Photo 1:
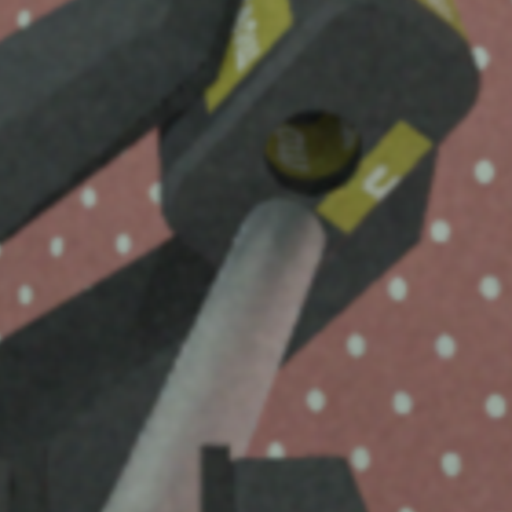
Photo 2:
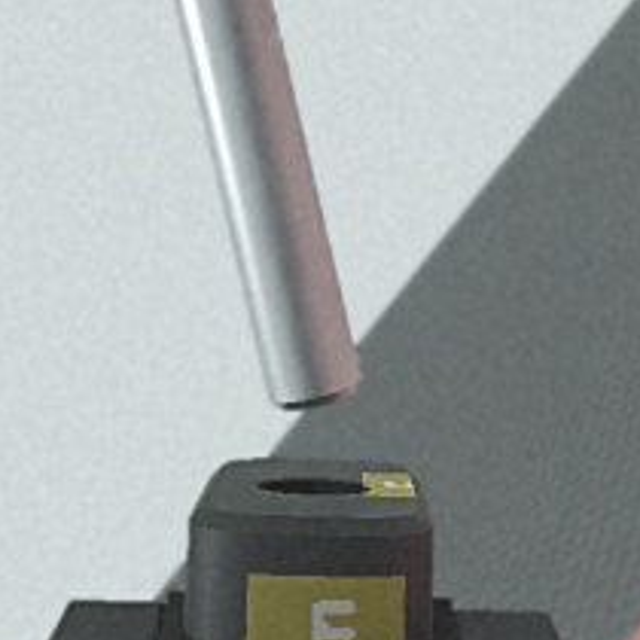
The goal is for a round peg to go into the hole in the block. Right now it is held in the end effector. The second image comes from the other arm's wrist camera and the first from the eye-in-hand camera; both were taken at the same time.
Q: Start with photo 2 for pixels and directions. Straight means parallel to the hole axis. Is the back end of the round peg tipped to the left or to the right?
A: left

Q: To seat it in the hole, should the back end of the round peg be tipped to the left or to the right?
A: right

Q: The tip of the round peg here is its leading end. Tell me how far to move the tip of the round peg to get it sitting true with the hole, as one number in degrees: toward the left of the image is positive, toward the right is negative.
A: 15°

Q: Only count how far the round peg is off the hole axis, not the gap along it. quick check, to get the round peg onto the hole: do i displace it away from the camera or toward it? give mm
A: away from the camera, 4.9 mm

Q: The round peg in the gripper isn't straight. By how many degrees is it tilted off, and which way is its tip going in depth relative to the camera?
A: 5°, tip away from the camera

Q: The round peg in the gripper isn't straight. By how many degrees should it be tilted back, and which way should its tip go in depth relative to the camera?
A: 5°, tip toward the camera
